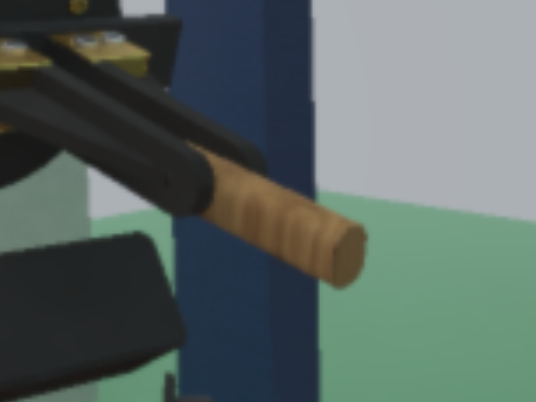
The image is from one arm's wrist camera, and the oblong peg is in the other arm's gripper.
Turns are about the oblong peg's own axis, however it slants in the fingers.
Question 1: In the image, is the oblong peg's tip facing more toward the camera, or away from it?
toward
